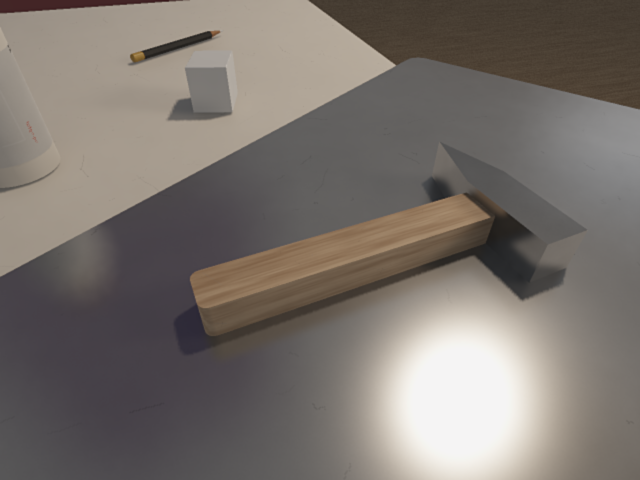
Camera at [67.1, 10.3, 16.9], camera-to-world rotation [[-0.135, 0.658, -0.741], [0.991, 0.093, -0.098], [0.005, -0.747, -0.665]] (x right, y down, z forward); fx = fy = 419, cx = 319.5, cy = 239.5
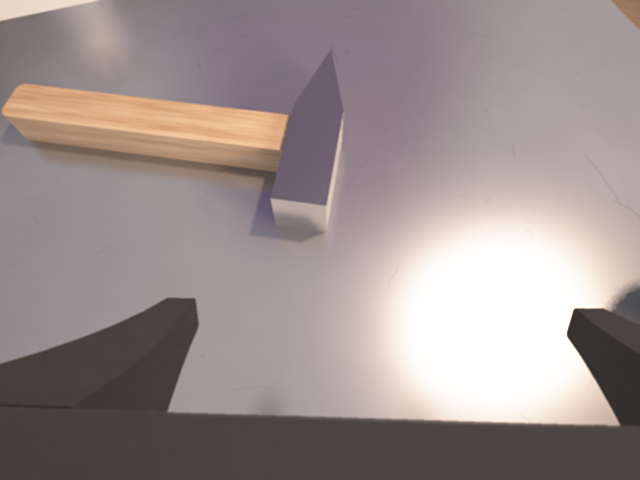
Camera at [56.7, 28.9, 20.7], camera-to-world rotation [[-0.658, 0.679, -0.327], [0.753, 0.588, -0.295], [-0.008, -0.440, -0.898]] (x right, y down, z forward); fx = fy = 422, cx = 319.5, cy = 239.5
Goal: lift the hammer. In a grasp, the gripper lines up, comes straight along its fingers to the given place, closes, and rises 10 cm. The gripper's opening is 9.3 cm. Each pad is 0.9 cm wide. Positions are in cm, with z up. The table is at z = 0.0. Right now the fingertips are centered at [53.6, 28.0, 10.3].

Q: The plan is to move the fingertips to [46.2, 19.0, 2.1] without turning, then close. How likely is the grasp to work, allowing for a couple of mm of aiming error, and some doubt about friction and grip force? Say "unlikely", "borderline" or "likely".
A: likely
